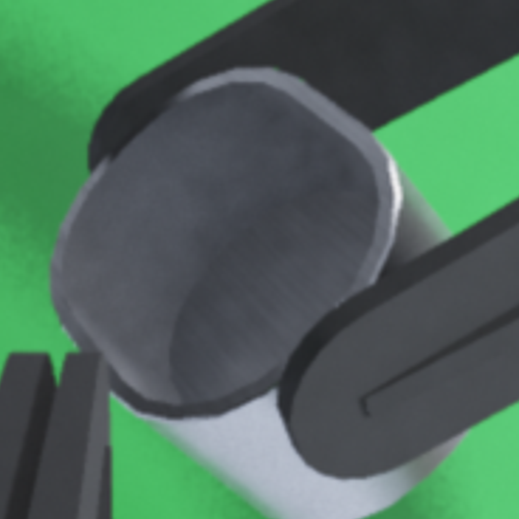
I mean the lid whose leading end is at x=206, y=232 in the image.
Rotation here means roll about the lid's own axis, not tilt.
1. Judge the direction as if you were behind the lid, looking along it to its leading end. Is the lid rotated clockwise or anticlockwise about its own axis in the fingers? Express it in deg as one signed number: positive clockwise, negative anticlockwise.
3
